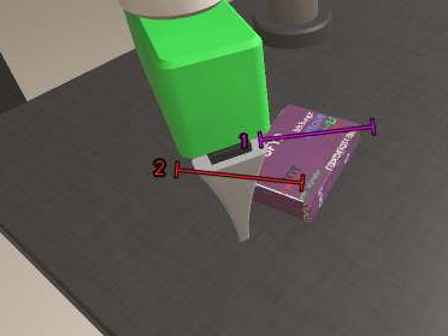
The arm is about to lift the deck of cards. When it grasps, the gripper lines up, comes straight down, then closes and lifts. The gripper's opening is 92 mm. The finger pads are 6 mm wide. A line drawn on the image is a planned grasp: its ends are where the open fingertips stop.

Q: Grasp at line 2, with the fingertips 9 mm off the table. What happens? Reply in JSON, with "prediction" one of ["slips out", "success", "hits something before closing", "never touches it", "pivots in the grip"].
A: {"prediction": "hits something before closing"}
